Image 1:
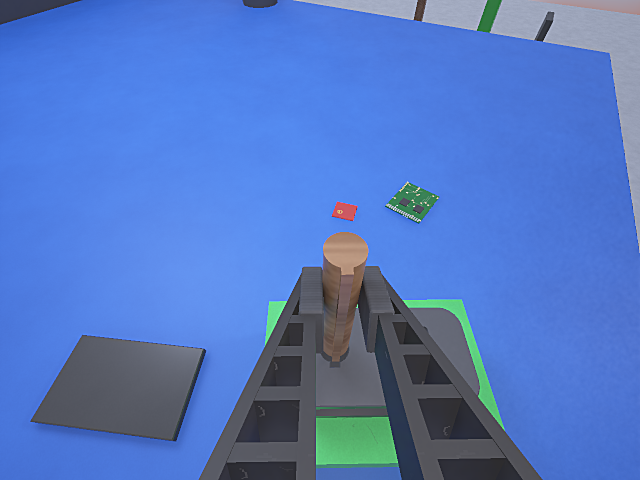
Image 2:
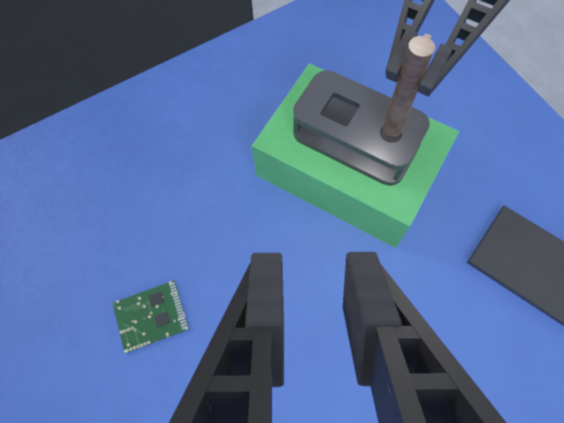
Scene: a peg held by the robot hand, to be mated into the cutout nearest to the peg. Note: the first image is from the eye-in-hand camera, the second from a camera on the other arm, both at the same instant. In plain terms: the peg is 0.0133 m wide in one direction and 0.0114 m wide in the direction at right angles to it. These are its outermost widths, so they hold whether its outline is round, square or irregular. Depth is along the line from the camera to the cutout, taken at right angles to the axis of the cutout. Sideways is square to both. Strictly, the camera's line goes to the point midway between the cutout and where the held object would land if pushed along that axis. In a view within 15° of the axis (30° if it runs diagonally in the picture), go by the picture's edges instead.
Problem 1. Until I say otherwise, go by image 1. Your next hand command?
It's lined up and straight, so push it straight in.
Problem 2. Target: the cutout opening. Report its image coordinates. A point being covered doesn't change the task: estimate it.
(334, 347)
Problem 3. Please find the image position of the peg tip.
(334, 343)
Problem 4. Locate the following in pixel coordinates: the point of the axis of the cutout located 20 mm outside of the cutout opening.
(336, 329)
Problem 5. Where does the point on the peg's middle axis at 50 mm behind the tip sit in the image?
(341, 282)
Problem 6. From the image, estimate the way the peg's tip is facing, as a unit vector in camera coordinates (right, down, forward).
[0.00, 0.62, 0.78]
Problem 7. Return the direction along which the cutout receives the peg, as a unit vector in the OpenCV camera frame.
[0.00, 0.62, 0.78]
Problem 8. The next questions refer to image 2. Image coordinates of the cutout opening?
(390, 133)
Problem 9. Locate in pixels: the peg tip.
(392, 127)
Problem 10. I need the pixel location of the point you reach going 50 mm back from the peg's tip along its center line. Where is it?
(413, 70)
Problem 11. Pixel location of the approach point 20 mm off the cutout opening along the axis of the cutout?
(398, 113)
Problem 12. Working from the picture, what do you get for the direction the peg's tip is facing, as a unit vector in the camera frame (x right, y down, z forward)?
[0.02, 0.39, 0.92]
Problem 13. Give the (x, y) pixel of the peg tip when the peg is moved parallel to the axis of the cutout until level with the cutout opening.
(390, 133)
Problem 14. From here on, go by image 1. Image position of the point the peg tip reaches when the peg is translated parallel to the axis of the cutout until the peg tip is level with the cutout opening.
(334, 347)
